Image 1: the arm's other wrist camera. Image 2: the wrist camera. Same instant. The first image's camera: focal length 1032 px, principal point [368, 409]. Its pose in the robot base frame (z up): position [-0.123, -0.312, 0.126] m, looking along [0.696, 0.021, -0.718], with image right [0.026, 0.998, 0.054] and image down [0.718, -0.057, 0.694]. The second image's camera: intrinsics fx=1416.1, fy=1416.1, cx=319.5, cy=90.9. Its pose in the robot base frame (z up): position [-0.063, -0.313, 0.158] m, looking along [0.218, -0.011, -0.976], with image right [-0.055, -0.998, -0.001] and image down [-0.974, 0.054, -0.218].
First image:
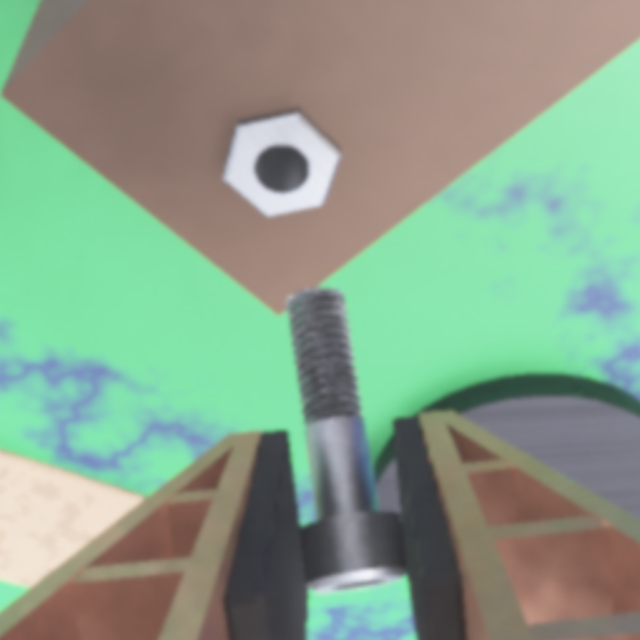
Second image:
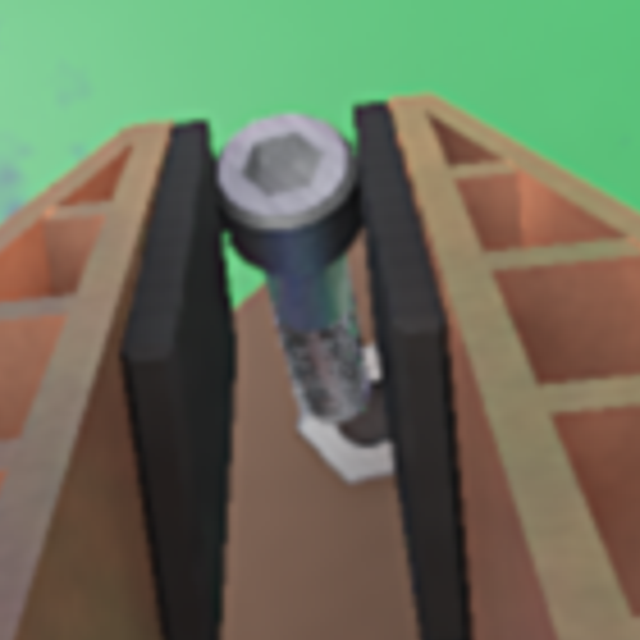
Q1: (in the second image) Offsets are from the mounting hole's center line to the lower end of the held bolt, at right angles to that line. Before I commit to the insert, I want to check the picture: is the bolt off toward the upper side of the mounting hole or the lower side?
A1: It's off toward the upper side in the picture.

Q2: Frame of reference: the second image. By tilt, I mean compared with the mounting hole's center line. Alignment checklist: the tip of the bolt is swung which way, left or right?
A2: right

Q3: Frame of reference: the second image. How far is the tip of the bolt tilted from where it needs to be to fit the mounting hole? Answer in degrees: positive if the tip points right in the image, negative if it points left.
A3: +7.0°

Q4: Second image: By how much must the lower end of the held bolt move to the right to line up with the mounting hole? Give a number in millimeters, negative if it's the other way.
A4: +3.3

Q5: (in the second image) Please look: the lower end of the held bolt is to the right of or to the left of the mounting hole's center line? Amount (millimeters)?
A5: 3.3 mm left

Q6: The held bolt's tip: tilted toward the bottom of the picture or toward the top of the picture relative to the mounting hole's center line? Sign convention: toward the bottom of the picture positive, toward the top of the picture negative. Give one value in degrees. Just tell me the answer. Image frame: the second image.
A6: +29.5

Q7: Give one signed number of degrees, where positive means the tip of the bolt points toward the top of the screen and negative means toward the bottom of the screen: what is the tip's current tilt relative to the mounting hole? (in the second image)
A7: -29.5
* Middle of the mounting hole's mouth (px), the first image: [282, 169]
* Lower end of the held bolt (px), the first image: [315, 298]
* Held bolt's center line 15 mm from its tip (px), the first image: [337, 447]
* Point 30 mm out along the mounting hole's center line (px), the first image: [279, 348]
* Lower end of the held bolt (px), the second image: [333, 390]
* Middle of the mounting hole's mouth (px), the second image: [367, 413]
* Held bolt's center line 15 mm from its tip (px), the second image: [308, 279]
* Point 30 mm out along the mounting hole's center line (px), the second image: [380, 414]
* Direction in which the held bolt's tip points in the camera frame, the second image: [0.12, 0.67, 0.73]
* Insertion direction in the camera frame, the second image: [0.00, 0.22, 0.98]
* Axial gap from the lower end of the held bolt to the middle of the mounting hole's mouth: 20.7 mm
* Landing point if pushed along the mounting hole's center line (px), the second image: [331, 393]
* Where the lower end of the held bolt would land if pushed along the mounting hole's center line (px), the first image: [312, 183]
